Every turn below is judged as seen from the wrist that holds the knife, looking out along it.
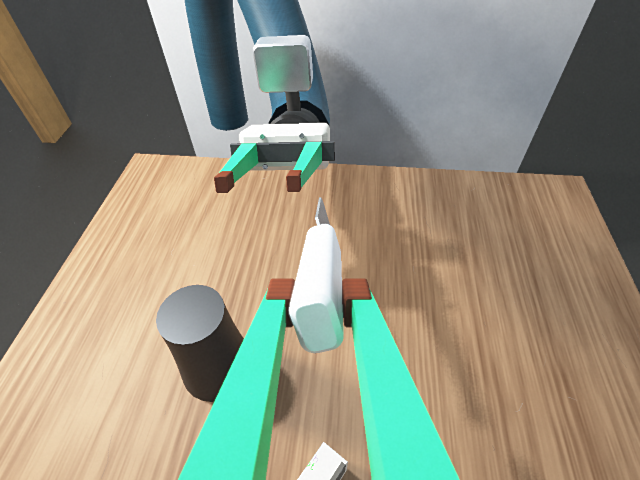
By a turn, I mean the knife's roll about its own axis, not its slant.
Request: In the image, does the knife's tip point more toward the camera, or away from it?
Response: away

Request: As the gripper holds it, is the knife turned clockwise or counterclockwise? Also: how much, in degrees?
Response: counterclockwise, 16°
